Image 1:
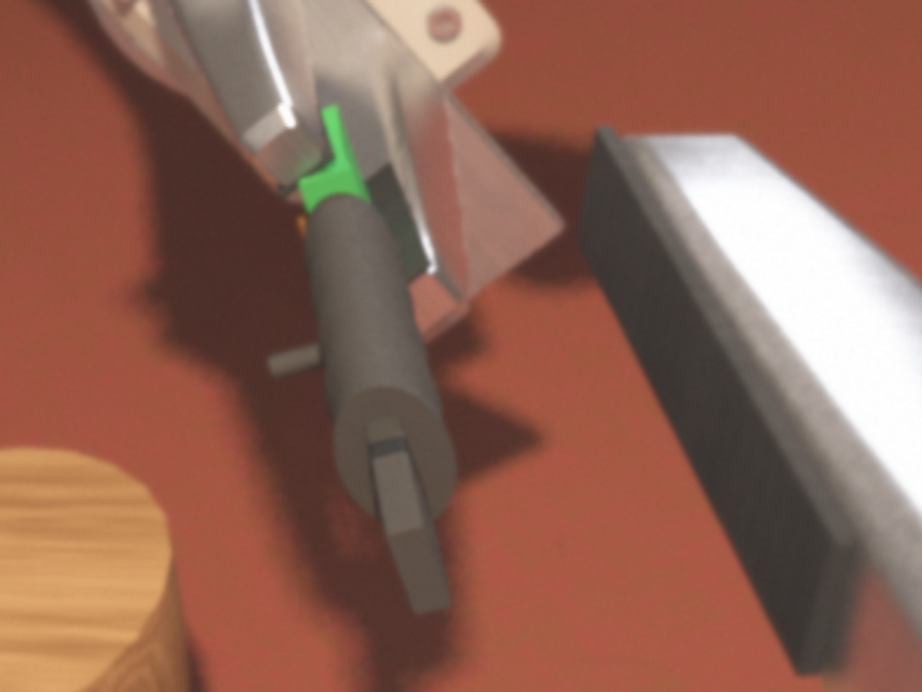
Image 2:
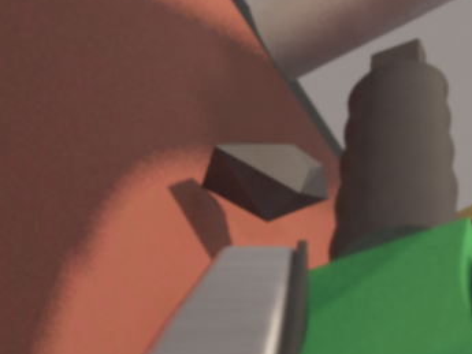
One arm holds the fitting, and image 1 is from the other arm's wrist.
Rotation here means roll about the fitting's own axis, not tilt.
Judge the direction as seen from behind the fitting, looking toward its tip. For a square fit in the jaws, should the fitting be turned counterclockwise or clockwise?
clockwise

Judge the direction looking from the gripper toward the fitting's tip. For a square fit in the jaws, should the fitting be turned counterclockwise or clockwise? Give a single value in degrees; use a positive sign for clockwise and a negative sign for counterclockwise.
+21
